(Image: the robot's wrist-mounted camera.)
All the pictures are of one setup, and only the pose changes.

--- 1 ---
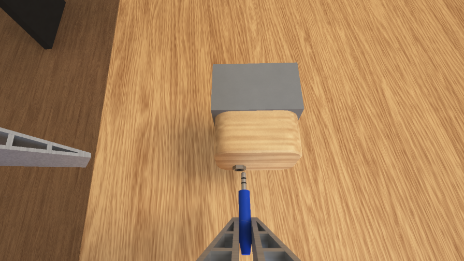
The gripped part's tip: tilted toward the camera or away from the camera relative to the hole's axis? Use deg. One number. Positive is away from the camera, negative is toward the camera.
12
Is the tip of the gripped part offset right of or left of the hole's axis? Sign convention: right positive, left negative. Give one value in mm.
3.0
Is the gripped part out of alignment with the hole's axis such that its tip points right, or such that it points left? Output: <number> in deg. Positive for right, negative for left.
0
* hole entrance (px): (239, 170)

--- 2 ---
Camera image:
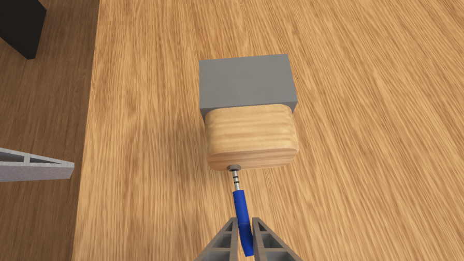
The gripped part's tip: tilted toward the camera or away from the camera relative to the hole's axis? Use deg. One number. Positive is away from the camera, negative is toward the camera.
0
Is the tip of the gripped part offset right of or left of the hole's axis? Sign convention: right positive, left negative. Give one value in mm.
0.3
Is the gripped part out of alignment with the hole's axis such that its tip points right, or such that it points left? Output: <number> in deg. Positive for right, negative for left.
-6
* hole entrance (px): (234, 170)

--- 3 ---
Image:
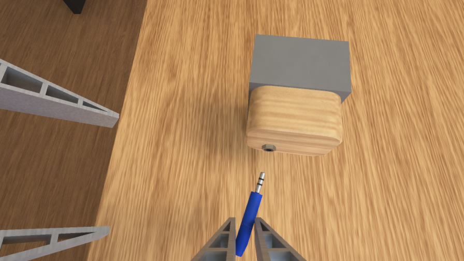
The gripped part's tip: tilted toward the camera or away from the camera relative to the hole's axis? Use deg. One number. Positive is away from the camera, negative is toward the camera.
-4
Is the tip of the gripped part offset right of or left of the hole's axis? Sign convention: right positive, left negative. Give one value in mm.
-2.2
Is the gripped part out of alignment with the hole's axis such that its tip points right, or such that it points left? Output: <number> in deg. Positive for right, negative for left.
12
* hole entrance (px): (268, 150)

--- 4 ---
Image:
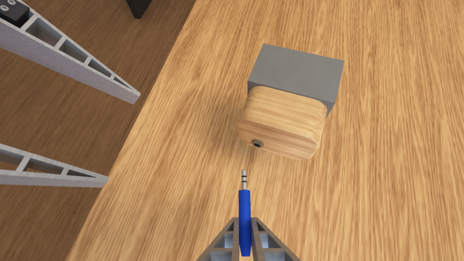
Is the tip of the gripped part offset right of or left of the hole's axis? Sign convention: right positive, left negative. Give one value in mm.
-2.7
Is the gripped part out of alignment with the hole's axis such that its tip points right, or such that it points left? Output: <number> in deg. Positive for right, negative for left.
-21
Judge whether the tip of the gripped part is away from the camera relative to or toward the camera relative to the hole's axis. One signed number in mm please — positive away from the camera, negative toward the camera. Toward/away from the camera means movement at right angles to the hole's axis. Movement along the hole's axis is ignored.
-8.6
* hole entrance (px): (256, 145)

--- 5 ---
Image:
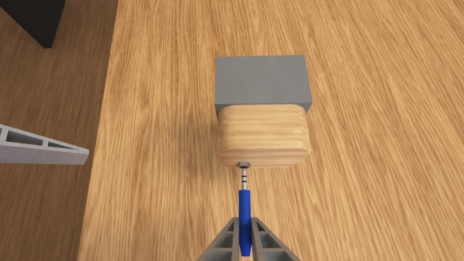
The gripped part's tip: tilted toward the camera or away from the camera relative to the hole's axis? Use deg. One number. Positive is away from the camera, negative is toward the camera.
0
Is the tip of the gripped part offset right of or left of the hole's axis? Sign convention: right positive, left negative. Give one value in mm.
0.0
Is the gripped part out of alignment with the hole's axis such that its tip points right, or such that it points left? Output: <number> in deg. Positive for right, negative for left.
0
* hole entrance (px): (243, 167)

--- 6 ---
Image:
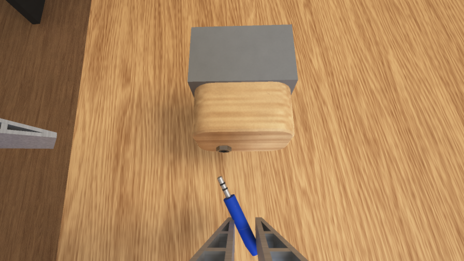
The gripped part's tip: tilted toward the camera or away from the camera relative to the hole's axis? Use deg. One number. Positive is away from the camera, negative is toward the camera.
-16
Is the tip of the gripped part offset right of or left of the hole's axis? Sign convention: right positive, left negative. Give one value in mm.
-2.7
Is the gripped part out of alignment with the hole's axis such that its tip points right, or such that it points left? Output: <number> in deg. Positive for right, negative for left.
-26
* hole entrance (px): (223, 151)

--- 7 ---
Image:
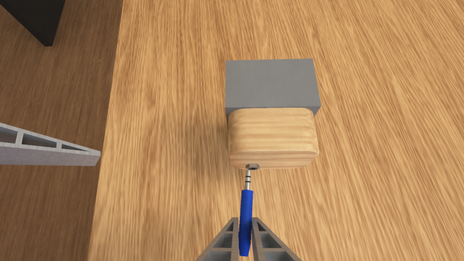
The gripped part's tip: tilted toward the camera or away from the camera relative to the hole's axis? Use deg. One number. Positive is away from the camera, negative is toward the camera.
2
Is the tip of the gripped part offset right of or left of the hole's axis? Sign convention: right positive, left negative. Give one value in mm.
-3.0
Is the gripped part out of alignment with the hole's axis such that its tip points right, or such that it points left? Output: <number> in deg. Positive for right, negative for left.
5
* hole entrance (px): (252, 168)
